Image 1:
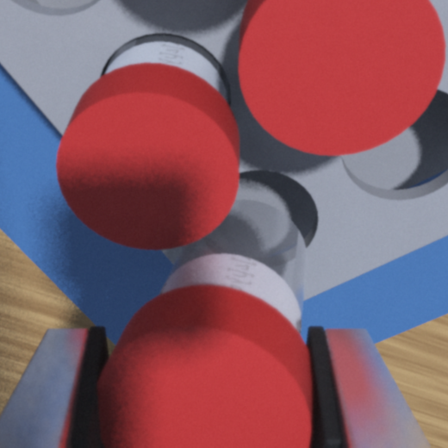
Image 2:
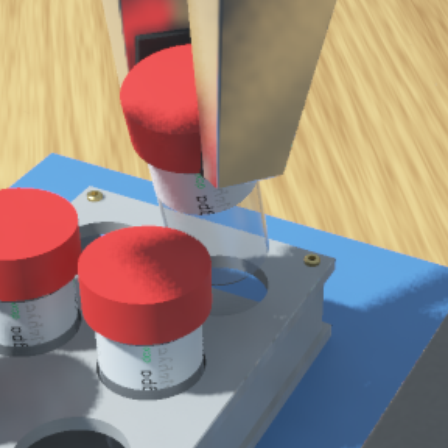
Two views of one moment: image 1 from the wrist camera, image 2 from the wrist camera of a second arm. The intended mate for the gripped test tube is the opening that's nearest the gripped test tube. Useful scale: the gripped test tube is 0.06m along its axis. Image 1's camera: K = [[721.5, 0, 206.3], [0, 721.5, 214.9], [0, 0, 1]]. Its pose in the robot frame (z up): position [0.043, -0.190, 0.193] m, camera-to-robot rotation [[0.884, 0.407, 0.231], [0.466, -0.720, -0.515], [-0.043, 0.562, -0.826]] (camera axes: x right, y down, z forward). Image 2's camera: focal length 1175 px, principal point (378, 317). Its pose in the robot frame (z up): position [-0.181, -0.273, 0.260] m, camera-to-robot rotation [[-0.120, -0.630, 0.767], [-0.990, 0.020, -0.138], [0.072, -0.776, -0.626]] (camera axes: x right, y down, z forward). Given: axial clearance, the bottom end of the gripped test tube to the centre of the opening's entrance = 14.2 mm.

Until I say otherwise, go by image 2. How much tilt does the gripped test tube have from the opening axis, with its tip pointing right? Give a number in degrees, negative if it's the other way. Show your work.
Tip at (221, 251)
50 mm back along its center line: (193, 117)
If it were straight, that would be at (218, 92)
The difference has a component of 25.5 px left
At about 4.0 px/mm, that's 25.5 / 4.0 = 6.4 mm
Its tail end leans asin(6.4 / 50) = 7° that way, so its tip points right
=> 7

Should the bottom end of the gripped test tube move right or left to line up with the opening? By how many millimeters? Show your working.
Tip at (221, 251), opening at (218, 284)
Gap along the axis ≈ 14.2 mm
Pushed straight in, it lands at (221, 290)
Its miss has a component of 2.9 px right
Scale that way ≈ 3.46 px/mm
Offset = 2.9 / 3.46 = 0.8 mm
=> Left, 0.8 mm

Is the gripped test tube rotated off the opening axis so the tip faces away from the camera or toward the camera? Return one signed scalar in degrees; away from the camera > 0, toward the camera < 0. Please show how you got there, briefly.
If it were straight, the gripped test tube would be seen about 54° from end-on
It's seen about 43° from end-on
Its tail end leans 54 - 43 = 11° toward the camera, so its tip points away from the camera
=> 11

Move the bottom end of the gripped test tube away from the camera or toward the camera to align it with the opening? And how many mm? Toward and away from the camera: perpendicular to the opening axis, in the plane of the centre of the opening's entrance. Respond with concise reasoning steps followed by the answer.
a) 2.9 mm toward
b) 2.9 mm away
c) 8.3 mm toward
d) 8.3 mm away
Image 2: tip at (221, 251), opening at (218, 284)
Image 1: tip at (245, 255), opening at (257, 221)
Let g be the gap along the axis, d the offset away from image 2's camera, and s the offset to the right in image 2
s ≈ 0.8 mm
In image 2 it looks 9.5 mm out along the axis: 0.79 g + 0.61 d = 9.5
In image 1 it looks -2.9 mm across the axis (right is positive): 0.85 d - 0.53 s = -2.9
Solving: g = 14.3 mm, d = -2.9 mm
=> b

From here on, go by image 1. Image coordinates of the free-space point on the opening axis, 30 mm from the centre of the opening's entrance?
(260, 304)

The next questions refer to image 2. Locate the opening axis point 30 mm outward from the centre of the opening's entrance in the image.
(217, 198)

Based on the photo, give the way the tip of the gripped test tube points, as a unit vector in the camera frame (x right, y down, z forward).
[0.03, 0.62, 0.78]

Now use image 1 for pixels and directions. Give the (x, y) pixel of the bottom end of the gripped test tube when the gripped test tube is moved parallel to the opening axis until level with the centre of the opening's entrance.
(245, 219)

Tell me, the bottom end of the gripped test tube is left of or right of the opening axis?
Left

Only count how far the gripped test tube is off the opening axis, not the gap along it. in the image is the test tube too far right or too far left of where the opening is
too far left
